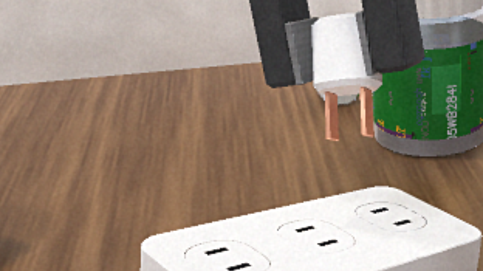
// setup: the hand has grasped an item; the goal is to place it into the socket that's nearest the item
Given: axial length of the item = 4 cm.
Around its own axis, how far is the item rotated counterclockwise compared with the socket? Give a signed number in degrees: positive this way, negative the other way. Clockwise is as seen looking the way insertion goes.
+25

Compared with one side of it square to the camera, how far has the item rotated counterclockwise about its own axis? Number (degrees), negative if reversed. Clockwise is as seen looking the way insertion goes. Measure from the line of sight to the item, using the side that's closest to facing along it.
-25

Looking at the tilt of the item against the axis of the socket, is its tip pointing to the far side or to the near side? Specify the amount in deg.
Near side, 26°

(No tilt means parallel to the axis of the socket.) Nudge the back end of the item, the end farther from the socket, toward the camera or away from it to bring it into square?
Toward the camera

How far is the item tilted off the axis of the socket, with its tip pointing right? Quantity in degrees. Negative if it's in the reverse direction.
+8

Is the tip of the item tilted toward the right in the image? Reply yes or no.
yes

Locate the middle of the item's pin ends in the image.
(350, 138)

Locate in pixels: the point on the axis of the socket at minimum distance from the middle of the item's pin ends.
(325, 135)

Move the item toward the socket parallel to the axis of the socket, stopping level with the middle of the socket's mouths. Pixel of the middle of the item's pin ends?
(339, 237)
